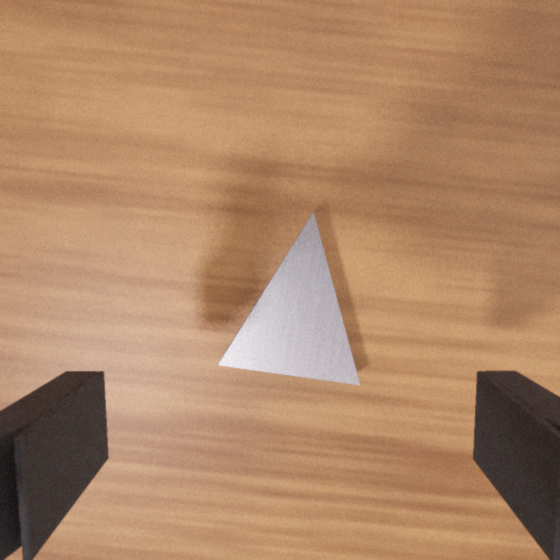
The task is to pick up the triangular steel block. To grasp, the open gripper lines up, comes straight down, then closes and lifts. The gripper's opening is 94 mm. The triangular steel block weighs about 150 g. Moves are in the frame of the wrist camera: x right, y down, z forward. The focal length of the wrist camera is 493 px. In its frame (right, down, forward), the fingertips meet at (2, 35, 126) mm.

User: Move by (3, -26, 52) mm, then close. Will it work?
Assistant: Yes.
